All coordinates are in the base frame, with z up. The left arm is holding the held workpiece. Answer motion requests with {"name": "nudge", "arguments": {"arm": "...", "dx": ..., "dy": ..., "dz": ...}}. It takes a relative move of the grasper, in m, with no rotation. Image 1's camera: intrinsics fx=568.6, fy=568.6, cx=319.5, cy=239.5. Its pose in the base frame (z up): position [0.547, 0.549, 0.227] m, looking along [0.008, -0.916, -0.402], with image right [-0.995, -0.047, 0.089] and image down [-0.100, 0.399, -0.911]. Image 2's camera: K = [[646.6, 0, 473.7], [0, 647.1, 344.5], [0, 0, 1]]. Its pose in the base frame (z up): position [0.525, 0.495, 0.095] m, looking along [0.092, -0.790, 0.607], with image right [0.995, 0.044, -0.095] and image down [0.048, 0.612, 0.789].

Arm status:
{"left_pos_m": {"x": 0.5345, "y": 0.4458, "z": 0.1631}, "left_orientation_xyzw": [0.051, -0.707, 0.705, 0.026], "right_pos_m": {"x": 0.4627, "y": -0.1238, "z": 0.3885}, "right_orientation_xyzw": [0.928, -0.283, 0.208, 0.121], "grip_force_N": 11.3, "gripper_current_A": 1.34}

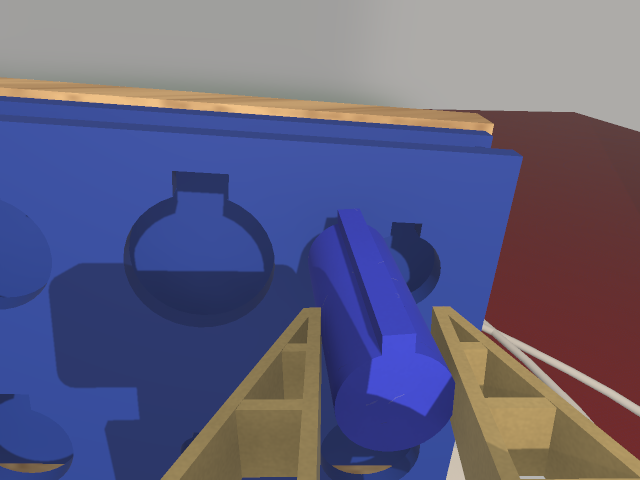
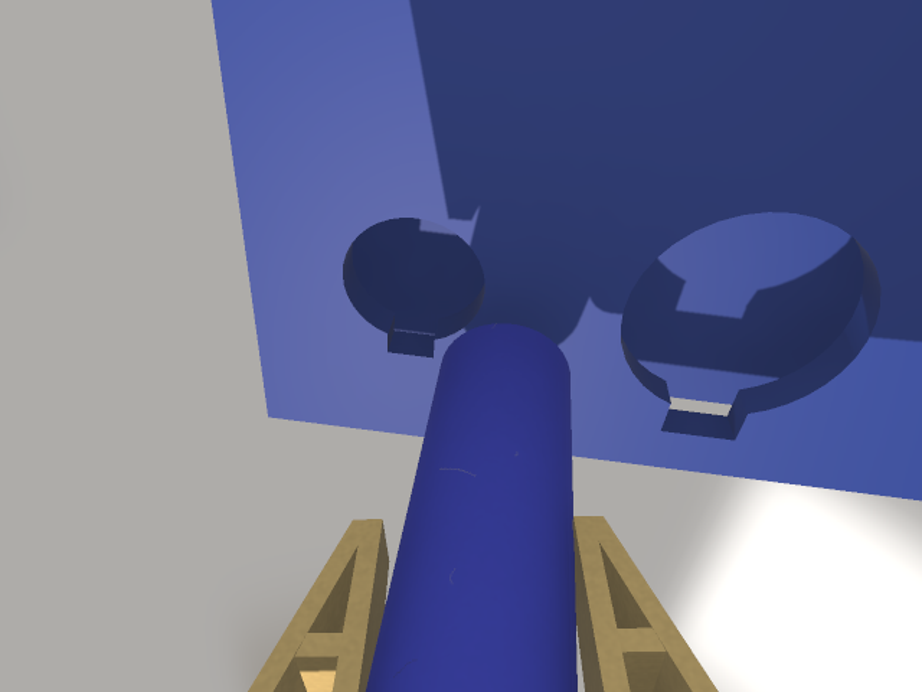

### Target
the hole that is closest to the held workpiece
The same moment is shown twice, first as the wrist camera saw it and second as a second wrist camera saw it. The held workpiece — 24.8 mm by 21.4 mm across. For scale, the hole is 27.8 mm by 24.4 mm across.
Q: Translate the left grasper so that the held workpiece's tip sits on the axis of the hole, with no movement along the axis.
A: {"name": "nudge", "arguments": {"arm": "left", "dx": -0.0171, "dy": -0.0022, "dz": -0.0088}}
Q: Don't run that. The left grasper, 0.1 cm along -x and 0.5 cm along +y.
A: {"name": "nudge", "arguments": {"arm": "left", "dx": -0.0010, "dy": 0.0050, "dz": 0.0000}}
